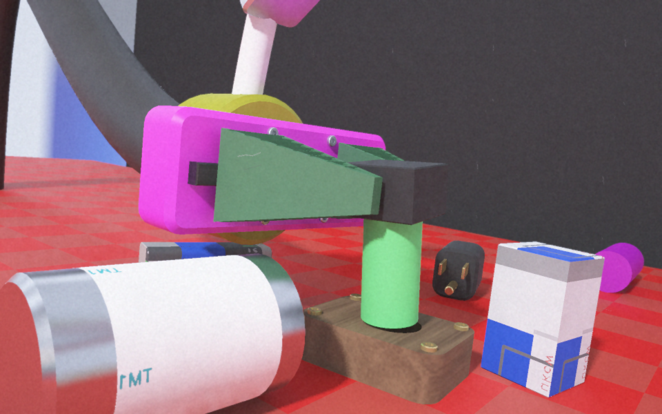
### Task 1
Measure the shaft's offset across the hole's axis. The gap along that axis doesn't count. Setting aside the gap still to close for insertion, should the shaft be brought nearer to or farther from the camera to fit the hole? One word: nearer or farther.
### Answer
farther

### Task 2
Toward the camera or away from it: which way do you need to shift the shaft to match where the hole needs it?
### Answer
Away

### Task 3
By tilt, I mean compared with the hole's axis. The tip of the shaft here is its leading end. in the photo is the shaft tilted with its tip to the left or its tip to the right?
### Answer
right

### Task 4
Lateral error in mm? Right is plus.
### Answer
-2 mm

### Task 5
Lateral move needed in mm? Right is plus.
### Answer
2 mm

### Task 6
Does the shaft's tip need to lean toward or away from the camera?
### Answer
It needs to lean toward the camera.

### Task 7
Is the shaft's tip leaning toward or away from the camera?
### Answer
It's leaning away from the camera.

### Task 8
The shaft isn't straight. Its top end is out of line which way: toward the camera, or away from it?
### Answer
toward
